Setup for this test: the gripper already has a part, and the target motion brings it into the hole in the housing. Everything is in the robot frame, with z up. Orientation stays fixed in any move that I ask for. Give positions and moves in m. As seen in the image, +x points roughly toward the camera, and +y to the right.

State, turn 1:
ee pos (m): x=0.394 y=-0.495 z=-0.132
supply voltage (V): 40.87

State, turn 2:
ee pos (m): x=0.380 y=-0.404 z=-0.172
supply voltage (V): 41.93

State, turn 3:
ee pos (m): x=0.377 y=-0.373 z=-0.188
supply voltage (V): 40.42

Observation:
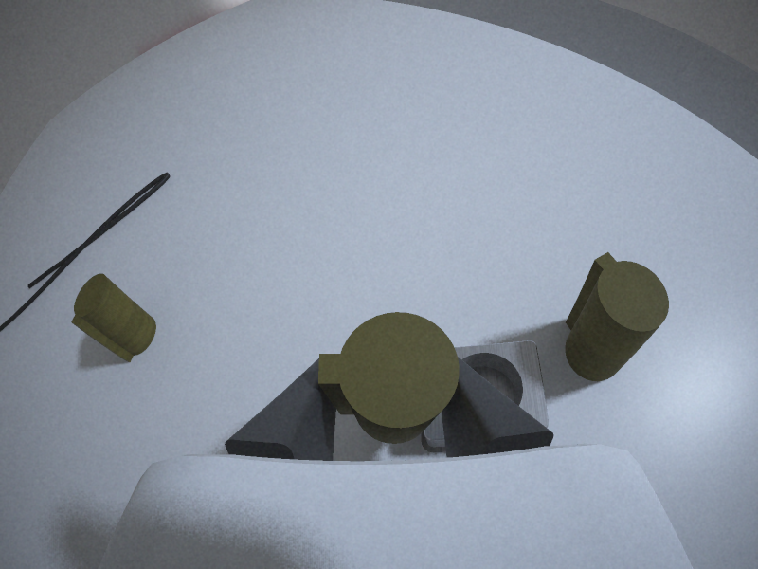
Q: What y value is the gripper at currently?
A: -0.373
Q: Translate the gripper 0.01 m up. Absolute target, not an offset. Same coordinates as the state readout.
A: x=0.377 y=-0.373 z=-0.178
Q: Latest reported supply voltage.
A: 40.42 V
